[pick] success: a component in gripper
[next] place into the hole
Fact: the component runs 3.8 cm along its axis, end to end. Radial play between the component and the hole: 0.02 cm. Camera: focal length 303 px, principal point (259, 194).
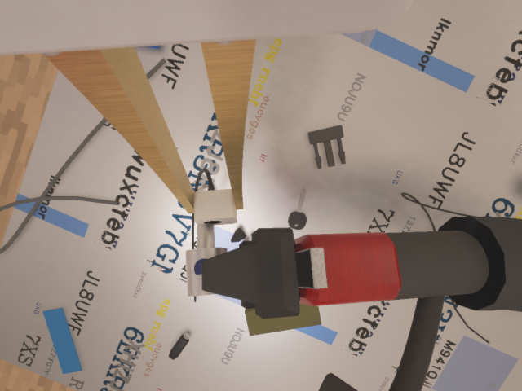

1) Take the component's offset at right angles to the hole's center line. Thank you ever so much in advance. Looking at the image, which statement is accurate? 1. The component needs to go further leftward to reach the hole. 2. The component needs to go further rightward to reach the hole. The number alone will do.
2
